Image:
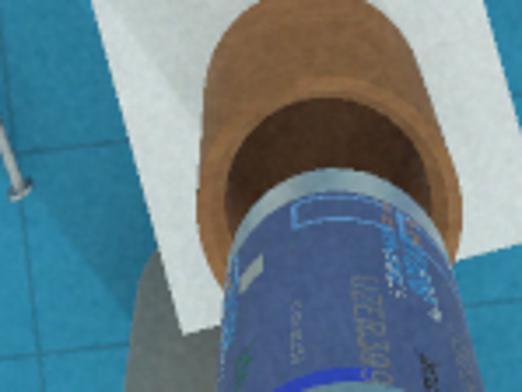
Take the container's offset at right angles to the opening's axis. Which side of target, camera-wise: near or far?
Near.
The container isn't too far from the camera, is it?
No, it isn't.
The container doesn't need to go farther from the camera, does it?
Yes, it does.
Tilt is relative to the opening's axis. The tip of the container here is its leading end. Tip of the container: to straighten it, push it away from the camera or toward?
Toward
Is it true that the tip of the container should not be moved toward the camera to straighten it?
No
